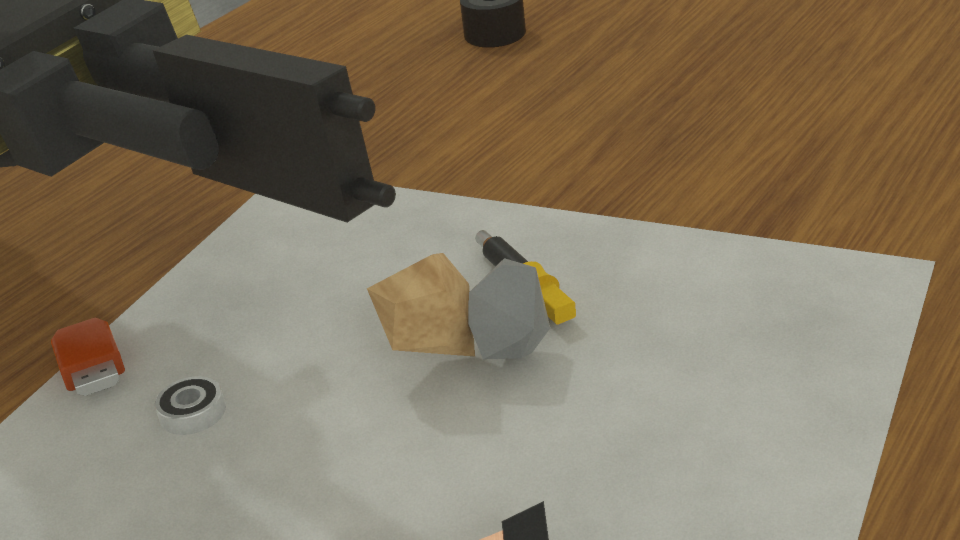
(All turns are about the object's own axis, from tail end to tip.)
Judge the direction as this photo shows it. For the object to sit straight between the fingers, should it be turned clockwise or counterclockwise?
Counterclockwise
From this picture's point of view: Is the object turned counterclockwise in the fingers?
No
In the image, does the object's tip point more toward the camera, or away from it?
Toward
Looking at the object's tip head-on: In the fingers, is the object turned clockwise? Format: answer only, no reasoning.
Yes
